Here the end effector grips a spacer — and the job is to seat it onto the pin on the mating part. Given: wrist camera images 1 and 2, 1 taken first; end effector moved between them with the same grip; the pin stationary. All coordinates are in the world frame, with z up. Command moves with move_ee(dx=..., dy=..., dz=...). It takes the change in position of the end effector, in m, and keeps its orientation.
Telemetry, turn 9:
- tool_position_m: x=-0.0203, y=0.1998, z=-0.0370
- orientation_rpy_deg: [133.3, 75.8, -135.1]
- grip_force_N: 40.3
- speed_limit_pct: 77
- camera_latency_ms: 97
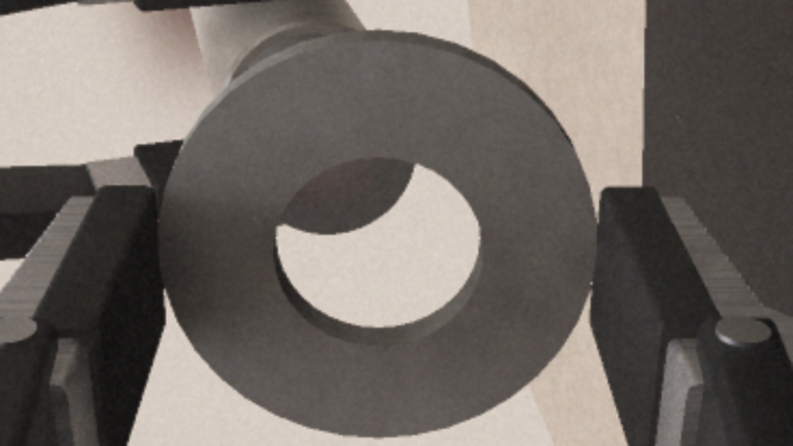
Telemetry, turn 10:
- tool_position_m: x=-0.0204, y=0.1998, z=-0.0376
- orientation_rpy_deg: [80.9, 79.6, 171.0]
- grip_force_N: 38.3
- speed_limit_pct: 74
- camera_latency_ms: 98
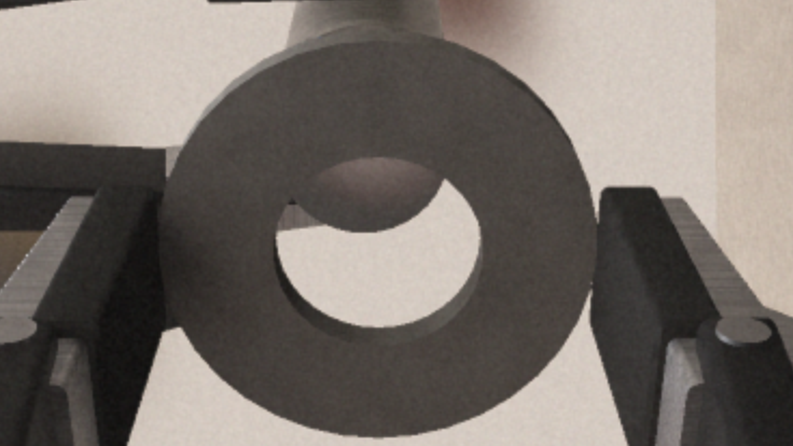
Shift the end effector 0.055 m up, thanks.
move_ee(dx=0.0000, dy=0.0000, dz=0.0550)

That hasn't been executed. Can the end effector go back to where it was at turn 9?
move_ee(dx=0.0001, dy=0.0000, dz=0.0006)
